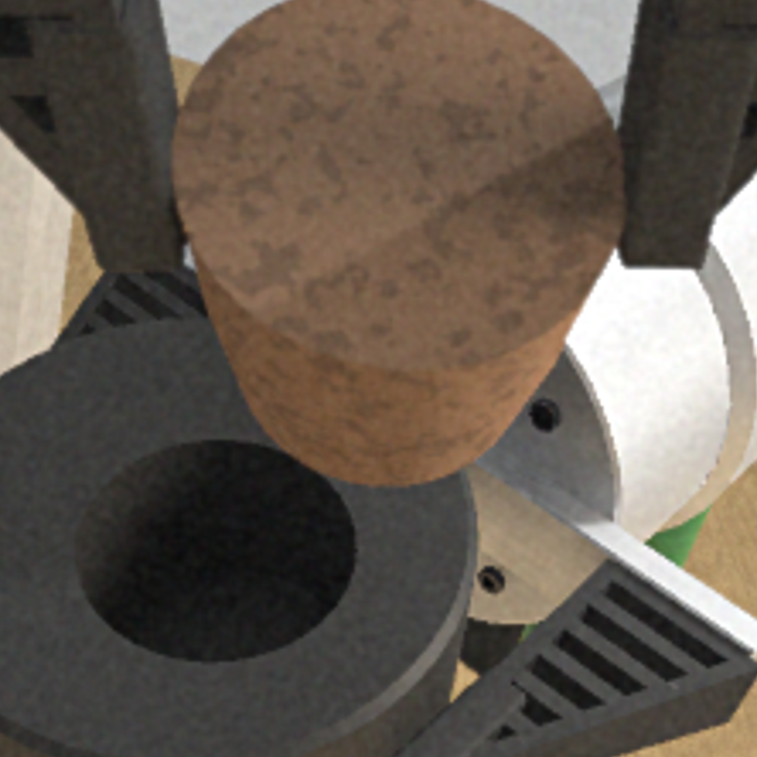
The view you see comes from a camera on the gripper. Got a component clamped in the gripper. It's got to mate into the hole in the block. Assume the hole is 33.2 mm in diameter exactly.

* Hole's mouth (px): (218, 544)
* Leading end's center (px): (383, 351)
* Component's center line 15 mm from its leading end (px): (393, 264)
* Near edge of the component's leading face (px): (388, 486)
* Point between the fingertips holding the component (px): (402, 225)
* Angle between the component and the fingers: 14°
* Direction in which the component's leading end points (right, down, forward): [-0.11, 0.28, 0.95]
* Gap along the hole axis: 33.9 mm
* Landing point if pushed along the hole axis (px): (368, 556)
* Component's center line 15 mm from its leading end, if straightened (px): (392, 225)

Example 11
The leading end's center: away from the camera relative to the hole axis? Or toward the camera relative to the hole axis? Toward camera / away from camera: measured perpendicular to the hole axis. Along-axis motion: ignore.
Toward

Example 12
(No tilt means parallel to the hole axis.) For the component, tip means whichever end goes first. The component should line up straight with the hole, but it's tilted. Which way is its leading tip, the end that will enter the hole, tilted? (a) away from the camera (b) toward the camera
a

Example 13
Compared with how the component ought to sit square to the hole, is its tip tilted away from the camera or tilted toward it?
Away from the camera
